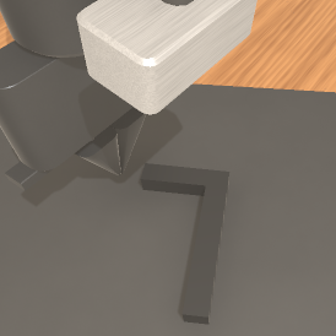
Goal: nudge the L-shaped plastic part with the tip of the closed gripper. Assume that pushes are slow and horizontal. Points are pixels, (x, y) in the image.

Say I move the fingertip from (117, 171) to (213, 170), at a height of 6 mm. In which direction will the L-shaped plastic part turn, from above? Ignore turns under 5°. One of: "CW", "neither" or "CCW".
CW
